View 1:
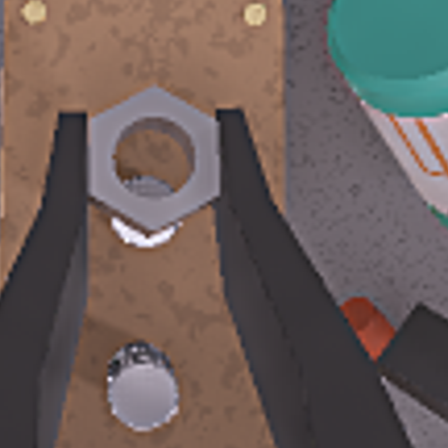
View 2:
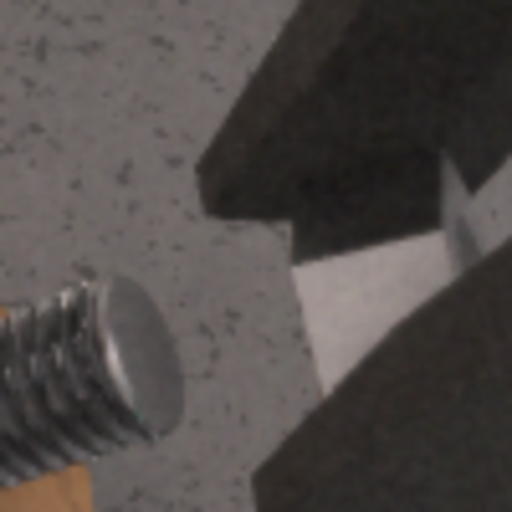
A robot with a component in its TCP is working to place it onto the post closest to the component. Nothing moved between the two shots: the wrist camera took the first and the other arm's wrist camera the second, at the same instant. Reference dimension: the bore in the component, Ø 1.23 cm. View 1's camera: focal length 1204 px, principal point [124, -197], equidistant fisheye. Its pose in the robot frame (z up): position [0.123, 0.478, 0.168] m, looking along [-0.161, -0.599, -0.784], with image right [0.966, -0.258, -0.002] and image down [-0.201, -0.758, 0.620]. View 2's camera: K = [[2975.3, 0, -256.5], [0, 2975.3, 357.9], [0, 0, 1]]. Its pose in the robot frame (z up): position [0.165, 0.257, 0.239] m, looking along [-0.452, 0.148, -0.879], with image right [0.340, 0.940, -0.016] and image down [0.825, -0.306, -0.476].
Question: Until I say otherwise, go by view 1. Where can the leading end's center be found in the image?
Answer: [149, 169]
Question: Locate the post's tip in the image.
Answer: [146, 212]
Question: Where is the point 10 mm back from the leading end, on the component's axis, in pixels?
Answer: [154, 157]
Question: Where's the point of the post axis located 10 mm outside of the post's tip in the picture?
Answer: [148, 213]
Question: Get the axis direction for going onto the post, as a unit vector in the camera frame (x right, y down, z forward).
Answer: [-0.01, 0.30, 0.95]
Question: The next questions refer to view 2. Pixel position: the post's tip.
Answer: [147, 351]
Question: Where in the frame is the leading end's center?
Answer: [333, 338]
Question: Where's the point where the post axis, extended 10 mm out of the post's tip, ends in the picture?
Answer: [279, 302]
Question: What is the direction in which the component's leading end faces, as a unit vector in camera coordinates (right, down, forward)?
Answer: [-0.90, 0.23, 0.37]
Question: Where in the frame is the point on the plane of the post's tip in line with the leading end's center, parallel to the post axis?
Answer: [194, 388]
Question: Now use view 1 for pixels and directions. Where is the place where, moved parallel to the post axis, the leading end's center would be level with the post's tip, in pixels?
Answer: [147, 169]
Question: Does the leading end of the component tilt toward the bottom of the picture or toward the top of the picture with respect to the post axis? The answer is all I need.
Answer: down
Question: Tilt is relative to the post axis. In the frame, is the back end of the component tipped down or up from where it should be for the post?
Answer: up
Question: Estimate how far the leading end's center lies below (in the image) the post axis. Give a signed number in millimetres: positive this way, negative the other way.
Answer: -7.0
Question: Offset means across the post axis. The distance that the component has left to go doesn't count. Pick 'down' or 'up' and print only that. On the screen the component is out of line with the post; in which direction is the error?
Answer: up
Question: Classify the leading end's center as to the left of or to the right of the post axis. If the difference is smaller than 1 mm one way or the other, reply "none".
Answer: none
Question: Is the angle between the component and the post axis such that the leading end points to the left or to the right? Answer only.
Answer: left
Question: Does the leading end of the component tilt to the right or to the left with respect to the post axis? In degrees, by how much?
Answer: left, 2 degrees
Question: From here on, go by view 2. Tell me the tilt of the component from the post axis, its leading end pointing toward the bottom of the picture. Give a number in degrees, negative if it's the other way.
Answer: -6
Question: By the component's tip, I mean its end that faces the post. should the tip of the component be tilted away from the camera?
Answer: yes
